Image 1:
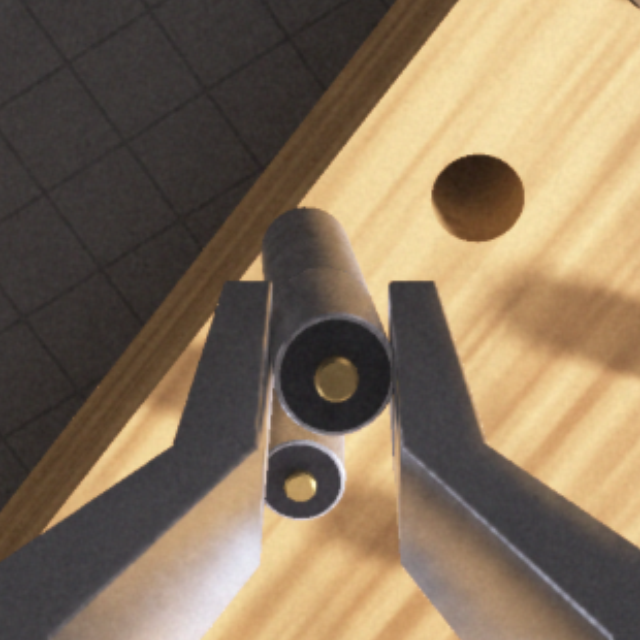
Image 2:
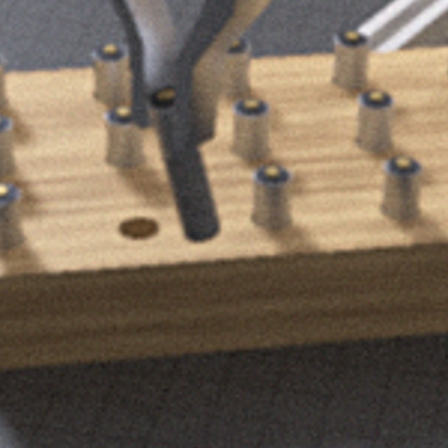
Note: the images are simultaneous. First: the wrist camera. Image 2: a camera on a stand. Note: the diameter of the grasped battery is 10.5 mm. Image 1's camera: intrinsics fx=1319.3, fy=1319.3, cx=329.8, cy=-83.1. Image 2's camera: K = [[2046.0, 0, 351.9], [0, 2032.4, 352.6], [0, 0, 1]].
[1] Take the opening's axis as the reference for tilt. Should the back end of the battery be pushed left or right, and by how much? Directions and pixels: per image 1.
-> Left, 6°

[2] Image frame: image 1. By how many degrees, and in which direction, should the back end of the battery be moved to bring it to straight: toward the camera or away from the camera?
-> 11°, away from the camera

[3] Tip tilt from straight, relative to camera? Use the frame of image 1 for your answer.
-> 11° away from the camera.

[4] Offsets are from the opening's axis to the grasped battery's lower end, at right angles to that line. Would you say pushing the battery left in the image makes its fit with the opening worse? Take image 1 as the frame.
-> Yes

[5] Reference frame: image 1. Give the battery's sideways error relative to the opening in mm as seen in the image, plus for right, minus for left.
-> -21 mm

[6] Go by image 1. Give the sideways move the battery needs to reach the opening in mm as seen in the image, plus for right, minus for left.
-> +21 mm

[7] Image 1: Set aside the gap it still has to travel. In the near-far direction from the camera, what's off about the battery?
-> It's too far from the camera.

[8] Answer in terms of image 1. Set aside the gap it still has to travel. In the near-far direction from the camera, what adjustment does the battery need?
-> Move it nearer the camera.
